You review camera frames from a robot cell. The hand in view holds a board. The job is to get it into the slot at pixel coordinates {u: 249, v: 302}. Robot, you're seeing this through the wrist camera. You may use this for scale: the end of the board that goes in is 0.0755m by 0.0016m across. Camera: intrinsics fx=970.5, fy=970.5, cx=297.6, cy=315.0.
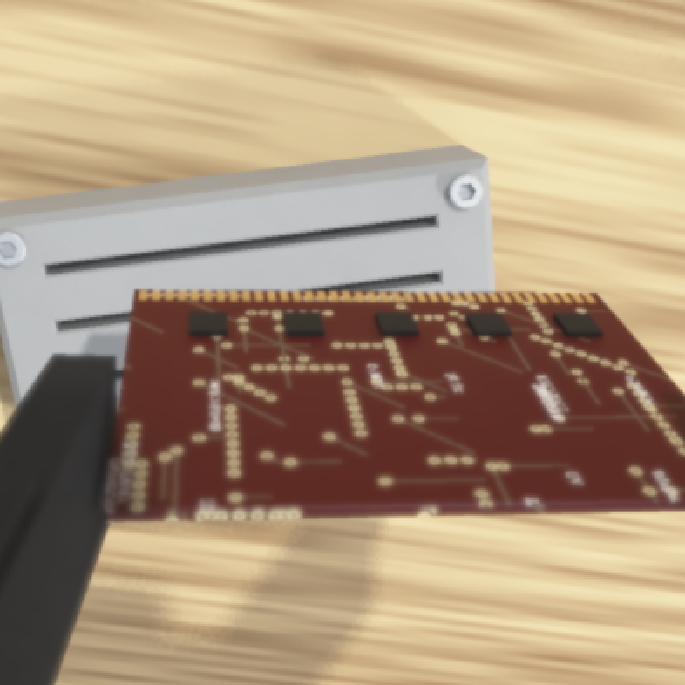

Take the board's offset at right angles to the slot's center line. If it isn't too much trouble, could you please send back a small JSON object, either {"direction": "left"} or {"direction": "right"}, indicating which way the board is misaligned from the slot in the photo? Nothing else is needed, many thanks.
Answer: {"direction": "right"}
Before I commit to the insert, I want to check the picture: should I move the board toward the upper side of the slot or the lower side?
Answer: Move it toward the lower side in the picture.
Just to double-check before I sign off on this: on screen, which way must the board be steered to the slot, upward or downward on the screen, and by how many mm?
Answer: Downward, 10 mm
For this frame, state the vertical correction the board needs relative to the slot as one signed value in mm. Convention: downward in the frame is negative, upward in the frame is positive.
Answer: -10 mm
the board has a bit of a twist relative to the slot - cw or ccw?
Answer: cw
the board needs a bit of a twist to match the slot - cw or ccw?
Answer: ccw
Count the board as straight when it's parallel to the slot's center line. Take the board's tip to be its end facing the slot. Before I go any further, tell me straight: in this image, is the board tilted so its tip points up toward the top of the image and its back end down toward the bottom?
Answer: Yes
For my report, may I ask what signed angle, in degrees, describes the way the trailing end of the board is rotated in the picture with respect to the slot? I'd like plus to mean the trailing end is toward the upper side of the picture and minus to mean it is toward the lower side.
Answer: -10°
